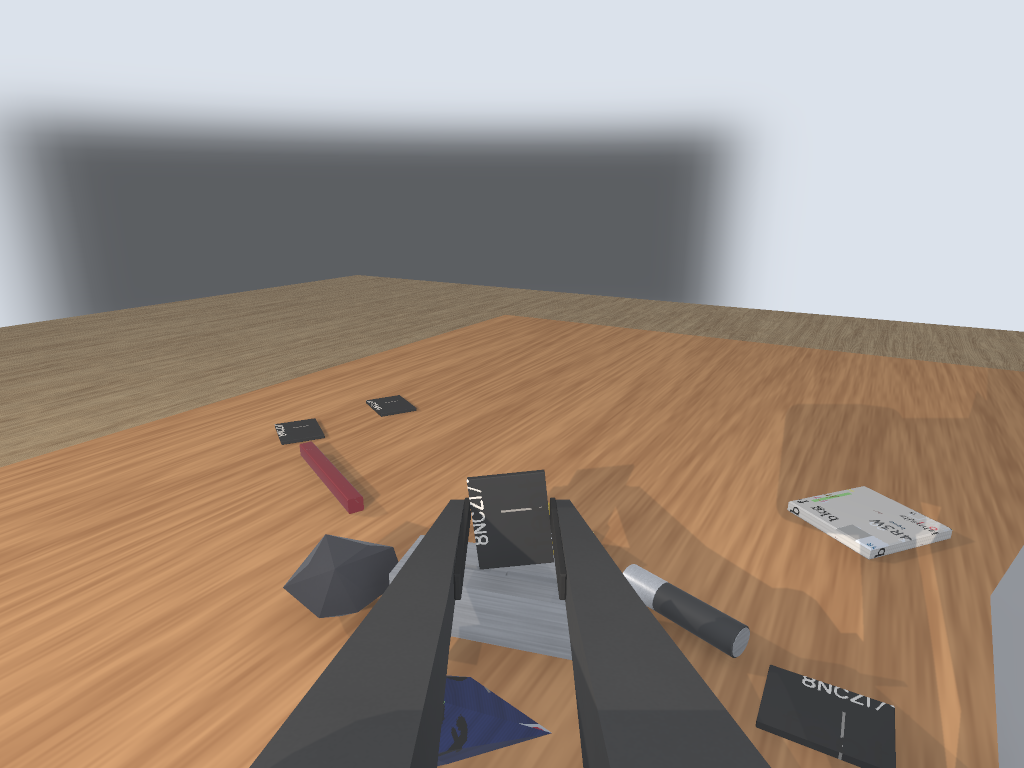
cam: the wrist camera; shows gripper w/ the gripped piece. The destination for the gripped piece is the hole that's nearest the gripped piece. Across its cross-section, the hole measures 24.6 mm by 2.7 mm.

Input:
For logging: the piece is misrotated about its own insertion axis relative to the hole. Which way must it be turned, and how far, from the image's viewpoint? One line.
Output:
clockwise 16 degrees
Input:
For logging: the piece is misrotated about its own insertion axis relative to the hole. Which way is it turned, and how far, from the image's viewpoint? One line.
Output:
counterclockwise 16 degrees
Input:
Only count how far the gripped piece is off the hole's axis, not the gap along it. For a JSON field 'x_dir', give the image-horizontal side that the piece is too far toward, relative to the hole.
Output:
left
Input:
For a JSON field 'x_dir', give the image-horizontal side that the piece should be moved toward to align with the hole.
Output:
right
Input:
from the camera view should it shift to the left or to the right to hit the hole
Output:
to the right
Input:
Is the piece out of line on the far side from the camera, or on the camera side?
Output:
On the far side from the camera, 3.9 mm.
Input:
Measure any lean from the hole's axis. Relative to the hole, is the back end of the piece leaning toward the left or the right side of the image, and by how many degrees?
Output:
Toward the left side, 6 degrees
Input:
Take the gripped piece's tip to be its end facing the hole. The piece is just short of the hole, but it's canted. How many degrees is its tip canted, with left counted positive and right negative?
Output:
-6°
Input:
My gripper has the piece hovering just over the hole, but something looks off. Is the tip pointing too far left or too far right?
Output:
Too far right.
